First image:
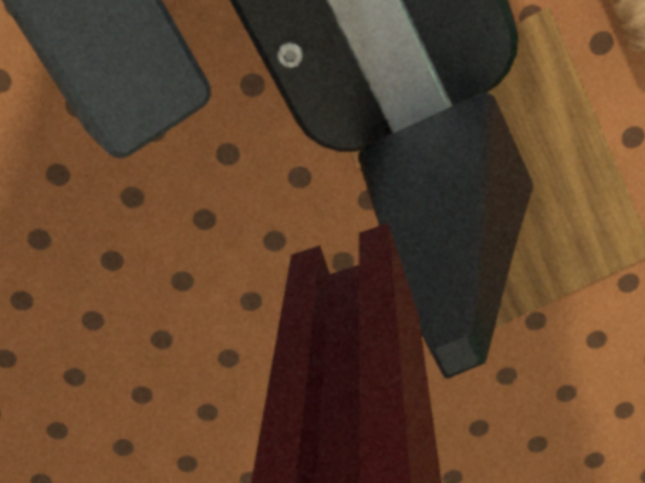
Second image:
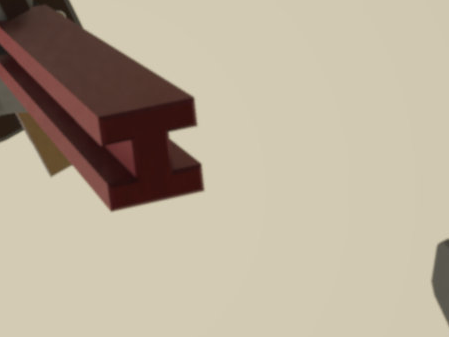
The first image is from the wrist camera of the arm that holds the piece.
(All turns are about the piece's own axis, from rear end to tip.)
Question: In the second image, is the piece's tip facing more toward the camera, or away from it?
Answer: Toward

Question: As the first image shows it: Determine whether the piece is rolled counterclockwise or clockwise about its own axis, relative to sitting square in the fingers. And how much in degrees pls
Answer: 18 degrees counterclockwise

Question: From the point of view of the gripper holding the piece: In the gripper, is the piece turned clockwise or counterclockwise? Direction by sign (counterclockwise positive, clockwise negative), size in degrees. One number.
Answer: 18

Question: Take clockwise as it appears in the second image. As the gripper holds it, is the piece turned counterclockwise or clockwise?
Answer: Clockwise
